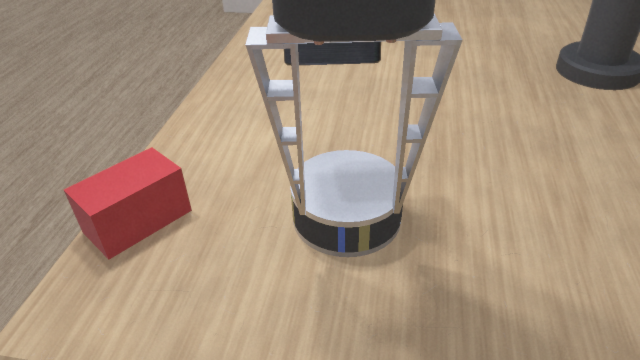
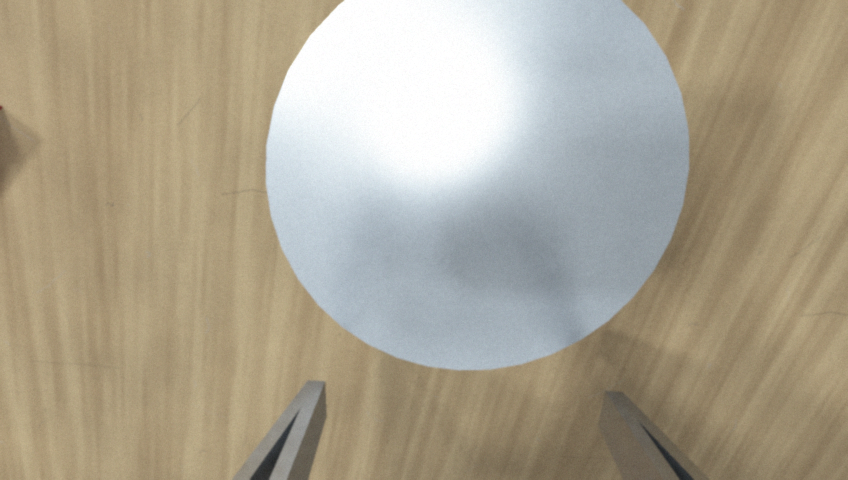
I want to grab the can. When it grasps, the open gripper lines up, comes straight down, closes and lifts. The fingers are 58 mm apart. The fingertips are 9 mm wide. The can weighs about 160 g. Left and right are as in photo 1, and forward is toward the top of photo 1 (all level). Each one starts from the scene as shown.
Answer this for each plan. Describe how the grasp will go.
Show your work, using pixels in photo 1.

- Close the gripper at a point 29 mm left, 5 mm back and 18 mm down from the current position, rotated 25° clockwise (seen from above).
Open fingertips: [269, 223] and [345, 247]
Their height above the table: 29 mm
Way in: clear.
Between the pads: nothing. They close 9 mm to the side of it.
Answer: The fingers miss it, and close on air.

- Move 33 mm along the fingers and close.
Open fingertips: [307, 245] and [389, 243]
Their height above the table: 13 mm
Way in: clear.
The fingers overlap it by 22 mm from their tips.
They meet a corner or a slope.
That's too steep for friction to hold.
Answer: It slips out as the fingers close.
